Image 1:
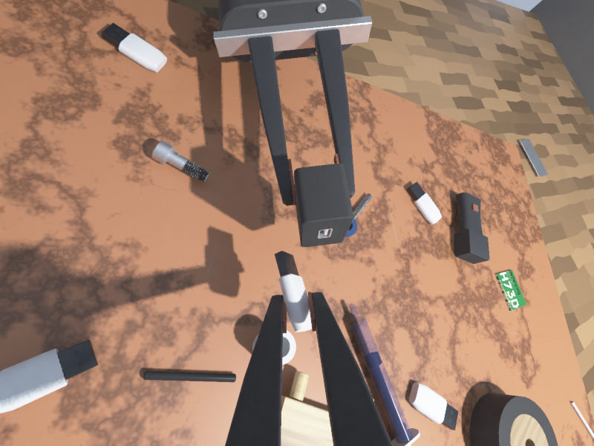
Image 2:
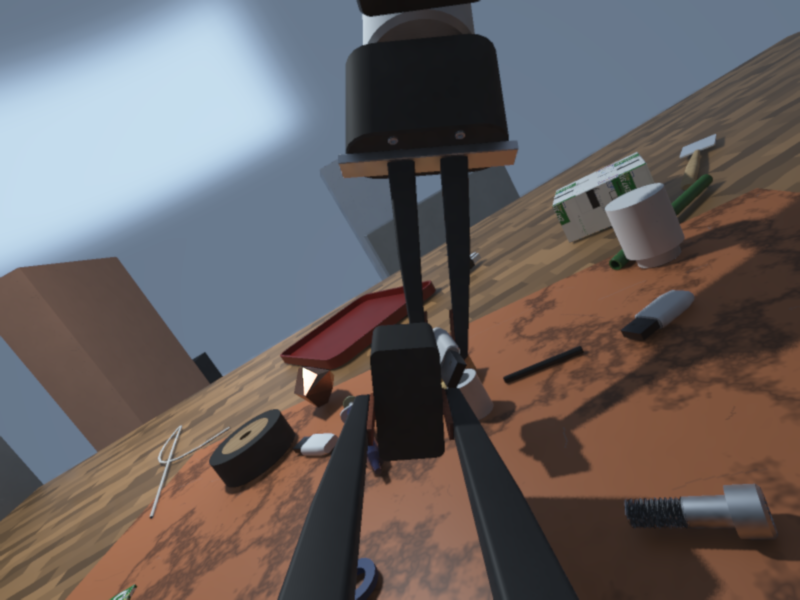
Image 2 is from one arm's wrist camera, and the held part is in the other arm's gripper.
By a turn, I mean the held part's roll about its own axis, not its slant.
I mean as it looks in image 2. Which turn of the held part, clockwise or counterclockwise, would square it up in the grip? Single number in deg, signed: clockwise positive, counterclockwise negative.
-25
